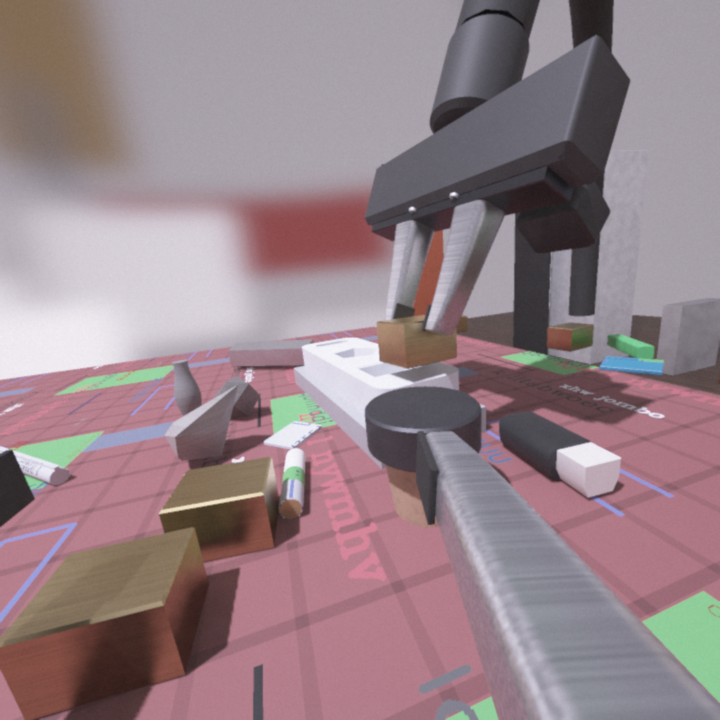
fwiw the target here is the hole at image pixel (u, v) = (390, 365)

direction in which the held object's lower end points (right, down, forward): [0.08, 0.98, 0.21]
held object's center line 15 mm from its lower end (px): [416, 335]
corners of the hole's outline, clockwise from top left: [356, 367], [403, 357], [427, 364], [375, 376]
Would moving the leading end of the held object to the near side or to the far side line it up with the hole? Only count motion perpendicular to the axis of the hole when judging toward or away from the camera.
far side
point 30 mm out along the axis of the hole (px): [387, 321]
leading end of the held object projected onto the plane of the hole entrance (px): [418, 373]
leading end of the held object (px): [417, 360]
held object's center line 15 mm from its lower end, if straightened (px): [416, 335]
